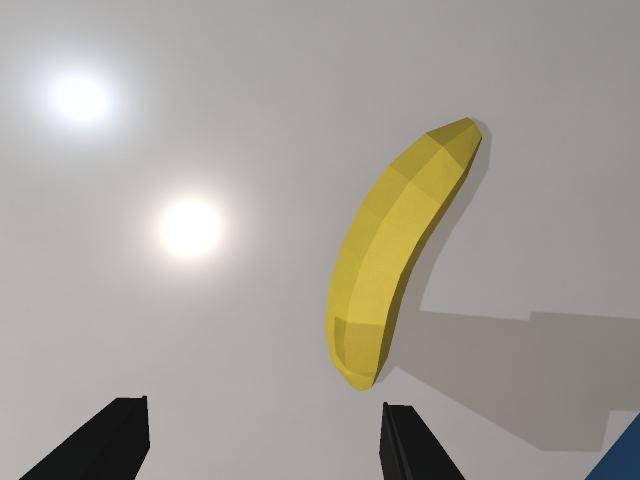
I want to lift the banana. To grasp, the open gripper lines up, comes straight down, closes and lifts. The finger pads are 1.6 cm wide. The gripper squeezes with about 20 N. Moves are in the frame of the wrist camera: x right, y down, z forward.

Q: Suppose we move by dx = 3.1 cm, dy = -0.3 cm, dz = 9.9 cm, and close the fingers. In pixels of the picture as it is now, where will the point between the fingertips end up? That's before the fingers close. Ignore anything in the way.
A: (354, 338)

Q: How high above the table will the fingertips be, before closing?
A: 1.1 cm

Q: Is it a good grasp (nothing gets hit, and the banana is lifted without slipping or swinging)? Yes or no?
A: Yes
